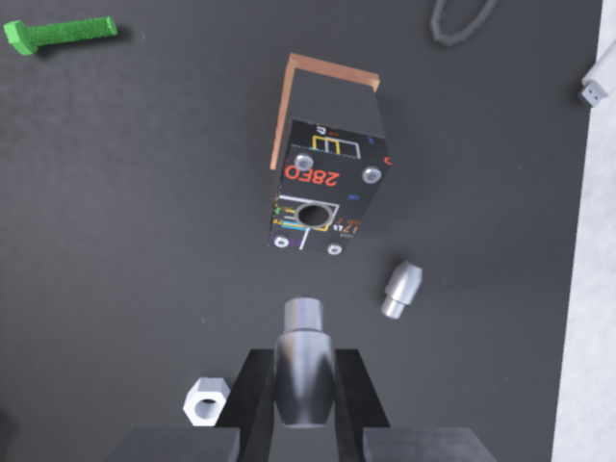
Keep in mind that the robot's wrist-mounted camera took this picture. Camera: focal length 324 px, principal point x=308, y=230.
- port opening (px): x=313, y=216
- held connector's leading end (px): x=303, y=300
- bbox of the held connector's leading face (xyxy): [290, 294, 316, 305]
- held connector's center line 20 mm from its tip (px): x=304, y=359
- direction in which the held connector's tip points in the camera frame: [-0.01, -0.81, 0.58]
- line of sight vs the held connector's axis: 66 degrees
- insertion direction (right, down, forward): [0.00, -0.77, 0.64]
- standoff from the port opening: 38.8 mm
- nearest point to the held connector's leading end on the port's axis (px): x=314, y=298
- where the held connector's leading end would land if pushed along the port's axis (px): x=304, y=218
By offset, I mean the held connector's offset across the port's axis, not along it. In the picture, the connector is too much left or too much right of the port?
Too much left
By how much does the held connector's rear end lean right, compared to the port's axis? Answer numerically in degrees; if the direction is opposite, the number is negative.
1
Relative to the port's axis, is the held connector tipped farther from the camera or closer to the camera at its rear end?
farther
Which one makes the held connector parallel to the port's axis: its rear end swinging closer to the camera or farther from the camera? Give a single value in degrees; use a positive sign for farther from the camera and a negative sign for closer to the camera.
-4
